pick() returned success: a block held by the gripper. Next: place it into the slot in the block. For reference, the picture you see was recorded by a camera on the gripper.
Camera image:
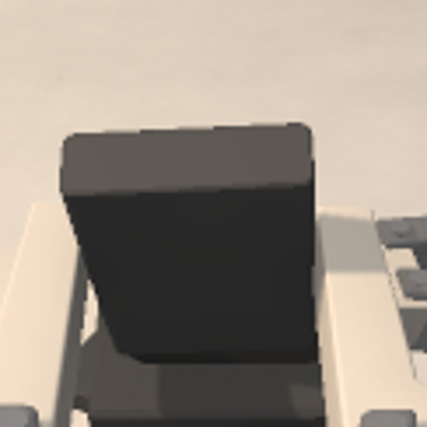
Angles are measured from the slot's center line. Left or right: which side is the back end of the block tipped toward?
Left

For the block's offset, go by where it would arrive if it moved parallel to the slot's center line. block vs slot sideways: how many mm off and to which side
4.8 mm, left

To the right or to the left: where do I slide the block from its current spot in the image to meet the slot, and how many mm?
To the right, 4.8 mm

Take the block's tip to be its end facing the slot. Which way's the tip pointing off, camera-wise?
Away from the camera.

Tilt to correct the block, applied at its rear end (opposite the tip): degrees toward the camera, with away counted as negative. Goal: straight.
-15°

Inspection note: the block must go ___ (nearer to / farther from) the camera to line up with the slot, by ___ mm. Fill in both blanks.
Farther from, 1.7 mm

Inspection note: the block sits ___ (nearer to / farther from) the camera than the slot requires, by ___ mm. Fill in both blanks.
Nearer to, 1.7 mm

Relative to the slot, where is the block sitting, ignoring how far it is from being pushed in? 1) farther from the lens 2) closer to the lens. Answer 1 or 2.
2
